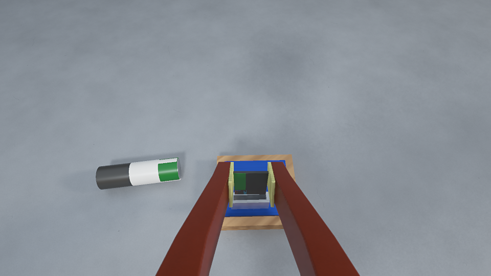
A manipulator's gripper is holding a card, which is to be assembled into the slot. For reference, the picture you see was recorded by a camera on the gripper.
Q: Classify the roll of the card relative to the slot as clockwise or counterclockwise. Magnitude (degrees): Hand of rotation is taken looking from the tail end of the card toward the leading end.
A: clockwise, 1.4°
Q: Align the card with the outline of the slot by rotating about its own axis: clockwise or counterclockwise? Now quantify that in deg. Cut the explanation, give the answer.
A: counterclockwise, 1.4°
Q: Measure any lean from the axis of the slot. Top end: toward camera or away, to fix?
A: toward
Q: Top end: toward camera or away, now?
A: away
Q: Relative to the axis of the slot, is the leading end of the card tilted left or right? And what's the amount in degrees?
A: right, 0.4°
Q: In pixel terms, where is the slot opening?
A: [249, 197]
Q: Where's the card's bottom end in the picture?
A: [250, 193]
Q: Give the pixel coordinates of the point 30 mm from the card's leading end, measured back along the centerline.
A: [250, 173]
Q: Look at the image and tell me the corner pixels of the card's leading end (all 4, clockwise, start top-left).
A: [234, 192], [265, 192], [265, 194], [234, 194]
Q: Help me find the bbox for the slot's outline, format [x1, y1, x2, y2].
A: [233, 194, 266, 200]
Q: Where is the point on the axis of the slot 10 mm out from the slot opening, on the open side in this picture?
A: [250, 192]
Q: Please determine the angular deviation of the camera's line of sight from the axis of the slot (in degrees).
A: 22.3°
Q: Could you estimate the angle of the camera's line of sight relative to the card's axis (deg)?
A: 26.3°
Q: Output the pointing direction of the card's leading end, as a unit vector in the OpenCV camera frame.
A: [0.00, 0.62, 0.79]
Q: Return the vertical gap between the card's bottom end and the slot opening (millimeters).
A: 8.0 mm
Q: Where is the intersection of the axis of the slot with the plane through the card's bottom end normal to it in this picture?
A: [250, 193]
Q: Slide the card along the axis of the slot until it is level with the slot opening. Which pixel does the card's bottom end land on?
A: [249, 197]
